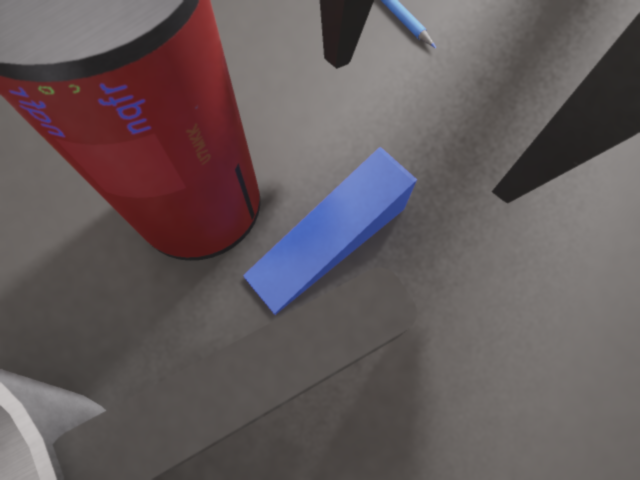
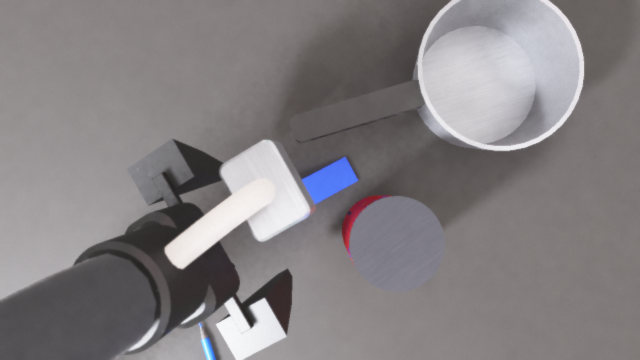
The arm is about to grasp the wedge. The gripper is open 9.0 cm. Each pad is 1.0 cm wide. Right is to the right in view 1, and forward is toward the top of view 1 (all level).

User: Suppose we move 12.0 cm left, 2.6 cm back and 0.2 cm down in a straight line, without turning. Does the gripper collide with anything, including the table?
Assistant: Yes
